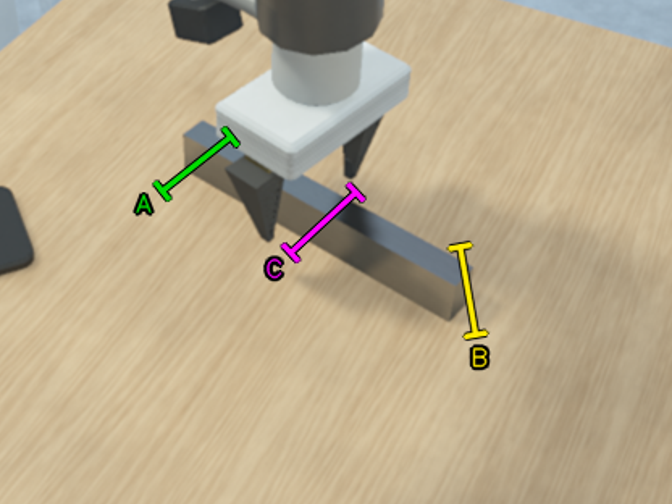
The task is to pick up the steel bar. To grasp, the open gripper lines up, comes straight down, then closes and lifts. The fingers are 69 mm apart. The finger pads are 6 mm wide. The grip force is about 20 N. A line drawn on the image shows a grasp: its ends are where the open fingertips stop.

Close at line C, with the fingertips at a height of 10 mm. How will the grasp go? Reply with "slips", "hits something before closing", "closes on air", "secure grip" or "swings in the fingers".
secure grip
